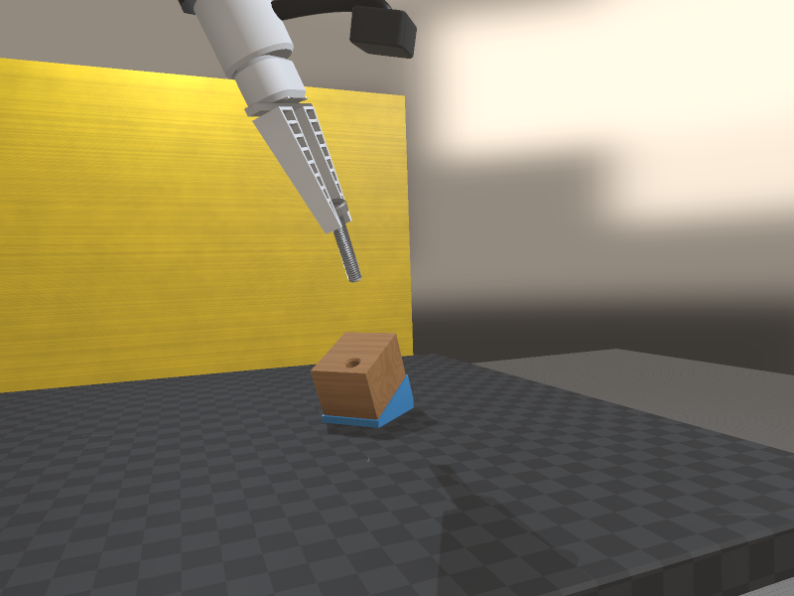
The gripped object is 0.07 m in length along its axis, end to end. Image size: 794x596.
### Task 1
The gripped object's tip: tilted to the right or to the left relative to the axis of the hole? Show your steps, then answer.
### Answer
Tip at x=355, y=279
30 mm back along its center line: x=345, y=248
If it were straight, that would be at x=347, y=246
The difference has a component of 1.9 px to the left
At about 1.21 px/mm, that's 1.9 / 1.21 = 1.6 mm
Its rear end leans asin(1.6 / 30) = 3° that way, so its tip points to the right
=> Right

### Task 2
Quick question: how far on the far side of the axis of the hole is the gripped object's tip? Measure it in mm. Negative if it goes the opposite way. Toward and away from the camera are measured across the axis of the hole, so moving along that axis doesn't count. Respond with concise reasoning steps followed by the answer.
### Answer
Tip at x=355, y=279, hole at x=351, y=362
Gap along the axis ≈ 82.1 mm
Pushed straight in, it lands at x=376, y=361
Its miss has a component of 4.7 px nearer to the camera
Scale that way ≈ 0.54 px/mm
Offset = 4.7 / 0.54 = 8.7 mm
=> -8.7

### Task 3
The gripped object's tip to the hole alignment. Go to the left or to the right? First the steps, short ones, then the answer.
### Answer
Tip at x=355, y=279, hole at x=351, y=362
Gap along the axis ≈ 82.1 mm
Pushed straight in, it lands at x=376, y=361
Its miss has a component of 23.9 px to the right
Scale that way ≈ 1.1 px/mm
Offset = 23.9 / 1.1 = 21.7 mm
=> Left

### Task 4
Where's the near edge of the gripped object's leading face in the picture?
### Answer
x=356, y=282

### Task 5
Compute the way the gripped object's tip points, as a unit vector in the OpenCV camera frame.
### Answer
[0.23, 0.83, 0.51]

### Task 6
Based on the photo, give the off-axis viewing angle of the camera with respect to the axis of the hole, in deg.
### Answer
61°
